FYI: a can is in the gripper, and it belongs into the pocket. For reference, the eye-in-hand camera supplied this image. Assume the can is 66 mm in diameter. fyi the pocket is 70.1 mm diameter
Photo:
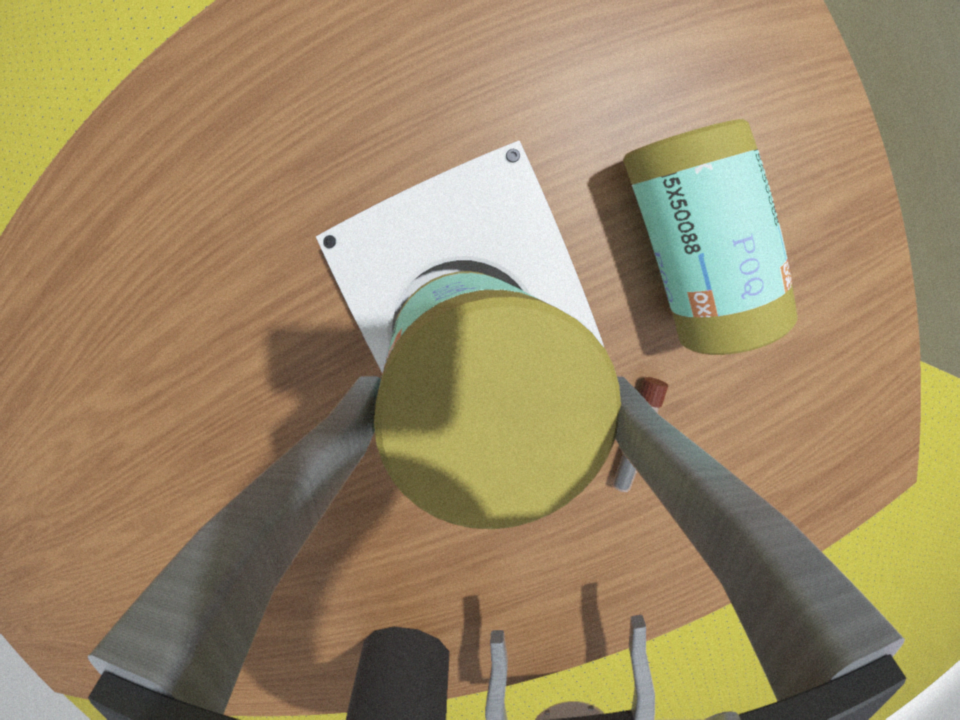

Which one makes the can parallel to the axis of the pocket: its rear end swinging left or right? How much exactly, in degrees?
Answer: 8.8° left

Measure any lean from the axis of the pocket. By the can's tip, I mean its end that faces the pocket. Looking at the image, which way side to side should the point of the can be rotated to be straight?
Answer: Right

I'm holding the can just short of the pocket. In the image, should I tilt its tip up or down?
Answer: Up

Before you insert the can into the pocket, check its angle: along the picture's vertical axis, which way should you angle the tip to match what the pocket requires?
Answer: Up

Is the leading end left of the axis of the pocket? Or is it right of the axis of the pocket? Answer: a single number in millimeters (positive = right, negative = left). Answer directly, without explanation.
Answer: 0

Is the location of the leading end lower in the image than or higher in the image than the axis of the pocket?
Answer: Lower

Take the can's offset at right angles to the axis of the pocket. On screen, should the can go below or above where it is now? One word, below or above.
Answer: above
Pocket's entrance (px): (463, 333)
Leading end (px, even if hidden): (463, 342)
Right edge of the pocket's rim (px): (536, 333)
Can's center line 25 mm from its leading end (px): (470, 355)
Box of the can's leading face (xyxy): [397, 275, 528, 404]
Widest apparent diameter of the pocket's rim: 145 px
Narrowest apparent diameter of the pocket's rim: 140 px
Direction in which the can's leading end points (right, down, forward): [-0.14, -0.25, 0.96]
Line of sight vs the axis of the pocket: 13.6°
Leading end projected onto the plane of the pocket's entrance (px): (464, 338)
